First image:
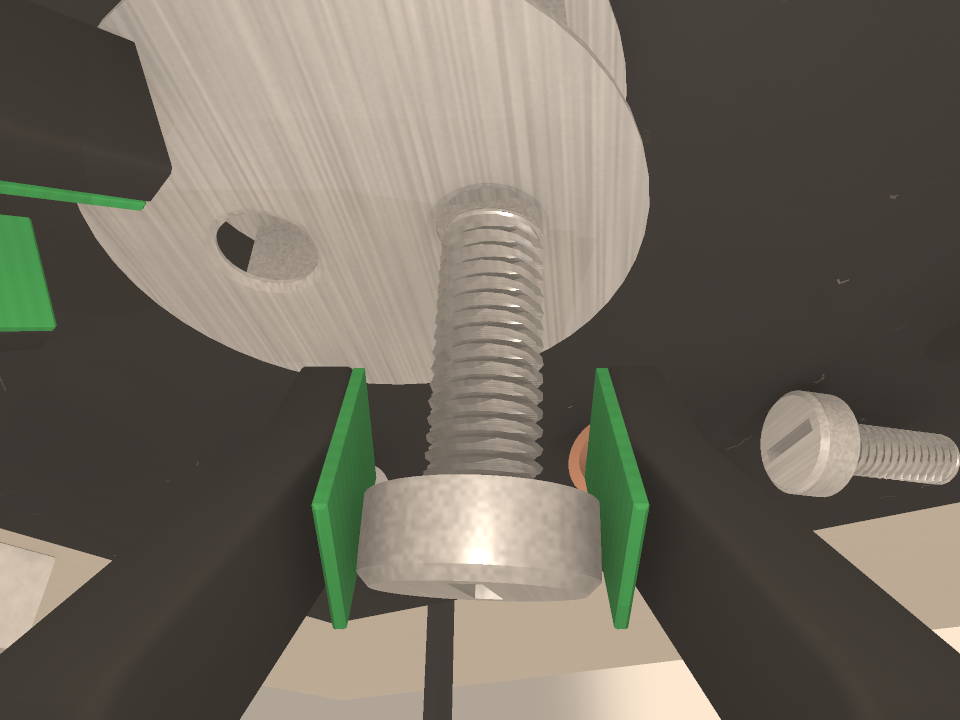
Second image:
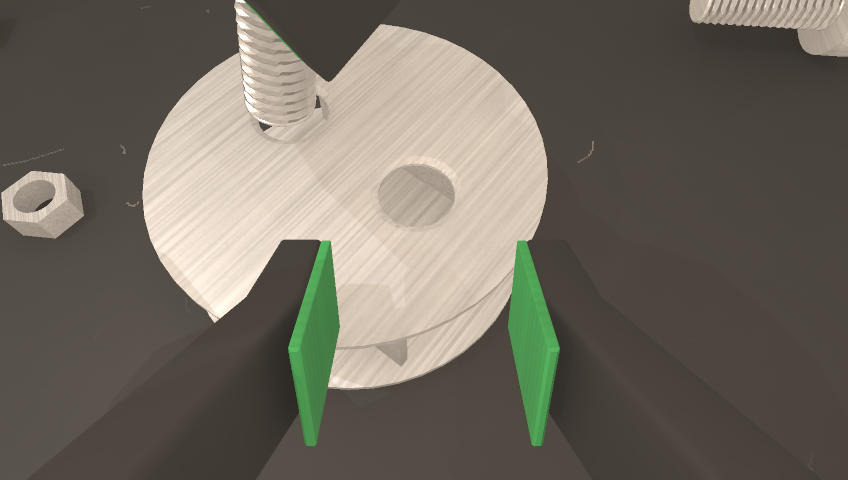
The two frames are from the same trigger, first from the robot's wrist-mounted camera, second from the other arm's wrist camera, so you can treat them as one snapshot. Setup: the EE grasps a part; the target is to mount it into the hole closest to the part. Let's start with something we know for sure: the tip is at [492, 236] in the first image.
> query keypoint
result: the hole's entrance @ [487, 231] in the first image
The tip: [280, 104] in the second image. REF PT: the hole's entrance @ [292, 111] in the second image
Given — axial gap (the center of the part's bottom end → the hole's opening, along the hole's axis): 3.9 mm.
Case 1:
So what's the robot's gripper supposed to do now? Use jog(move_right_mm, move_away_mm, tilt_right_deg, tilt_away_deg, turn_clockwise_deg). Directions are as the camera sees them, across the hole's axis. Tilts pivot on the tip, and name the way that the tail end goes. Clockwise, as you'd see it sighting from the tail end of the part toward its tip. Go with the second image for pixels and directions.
jog(2.7, 0.3, -11, -3, 0)
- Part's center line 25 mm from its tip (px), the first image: [487, 354]
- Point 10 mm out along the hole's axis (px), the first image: [487, 269]
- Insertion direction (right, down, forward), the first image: [0.00, -0.83, 0.56]
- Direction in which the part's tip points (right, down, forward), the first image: [0.04, -0.92, 0.39]
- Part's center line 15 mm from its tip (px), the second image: [279, 60]
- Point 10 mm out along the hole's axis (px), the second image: [285, 85]
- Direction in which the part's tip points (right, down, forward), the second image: [-0.18, 0.58, 0.80]
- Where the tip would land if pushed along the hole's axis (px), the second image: [283, 114]
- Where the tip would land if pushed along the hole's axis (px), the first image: [492, 221]
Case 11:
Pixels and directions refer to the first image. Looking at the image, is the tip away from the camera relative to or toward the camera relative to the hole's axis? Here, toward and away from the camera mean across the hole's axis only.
Toward
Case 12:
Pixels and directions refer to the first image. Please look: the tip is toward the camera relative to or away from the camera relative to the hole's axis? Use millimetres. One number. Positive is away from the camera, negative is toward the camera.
-2.5
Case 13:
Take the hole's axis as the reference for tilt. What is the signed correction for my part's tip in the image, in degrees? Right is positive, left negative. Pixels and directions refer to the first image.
-3°
